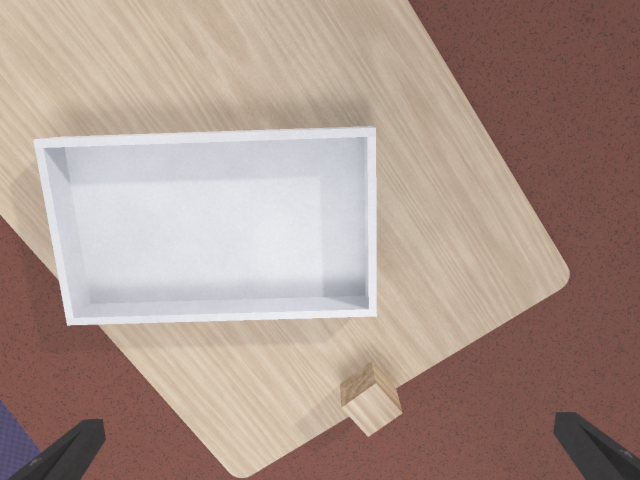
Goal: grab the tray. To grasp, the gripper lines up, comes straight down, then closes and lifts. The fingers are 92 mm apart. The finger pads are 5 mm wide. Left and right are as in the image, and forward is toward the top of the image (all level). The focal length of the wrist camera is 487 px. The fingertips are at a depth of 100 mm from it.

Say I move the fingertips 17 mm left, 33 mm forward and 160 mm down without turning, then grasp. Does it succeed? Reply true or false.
true
